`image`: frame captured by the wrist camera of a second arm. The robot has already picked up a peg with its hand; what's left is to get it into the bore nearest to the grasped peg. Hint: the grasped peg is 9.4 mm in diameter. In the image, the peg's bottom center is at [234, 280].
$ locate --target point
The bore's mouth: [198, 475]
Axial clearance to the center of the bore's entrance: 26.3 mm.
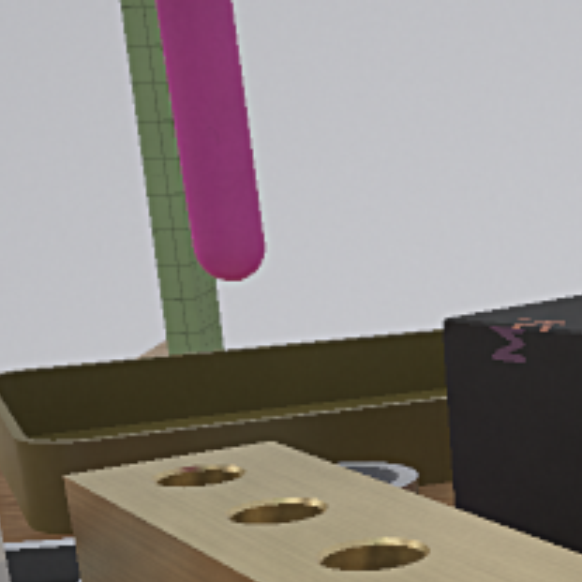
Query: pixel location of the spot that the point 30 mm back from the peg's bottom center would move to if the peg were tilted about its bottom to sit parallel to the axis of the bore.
[205, 38]
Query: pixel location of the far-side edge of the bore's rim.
[198, 466]
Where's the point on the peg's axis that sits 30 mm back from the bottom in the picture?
[199, 39]
